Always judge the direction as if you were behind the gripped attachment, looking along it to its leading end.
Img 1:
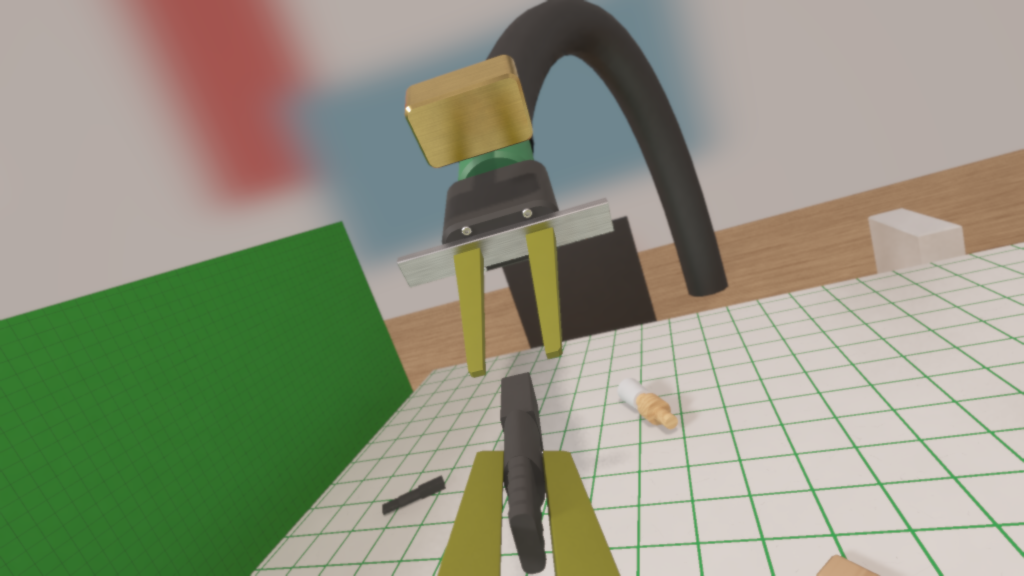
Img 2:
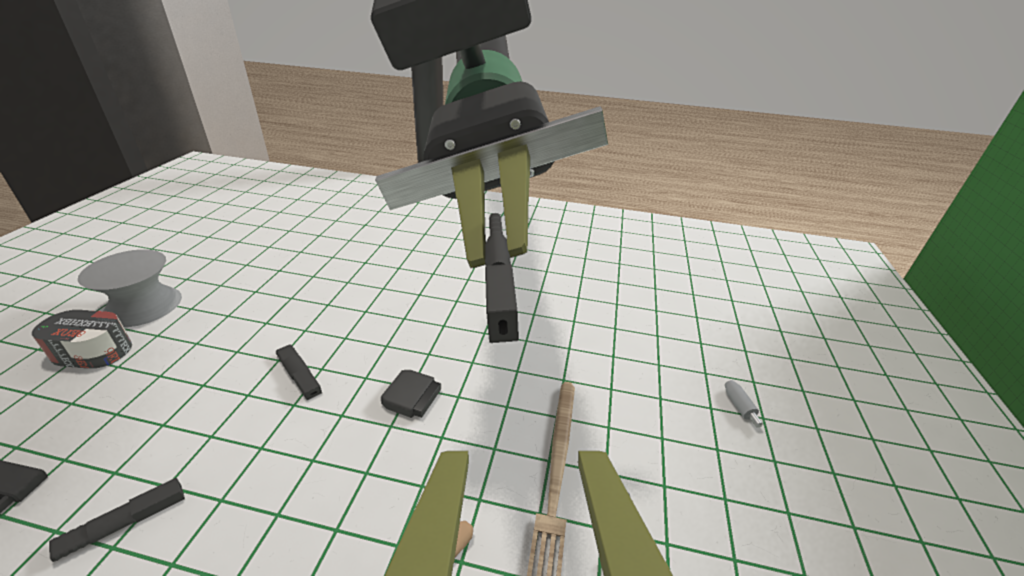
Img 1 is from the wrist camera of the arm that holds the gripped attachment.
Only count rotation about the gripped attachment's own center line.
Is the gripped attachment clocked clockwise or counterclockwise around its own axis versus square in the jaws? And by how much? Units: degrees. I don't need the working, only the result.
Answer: 14° counterclockwise

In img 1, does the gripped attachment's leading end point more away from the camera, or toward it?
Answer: away
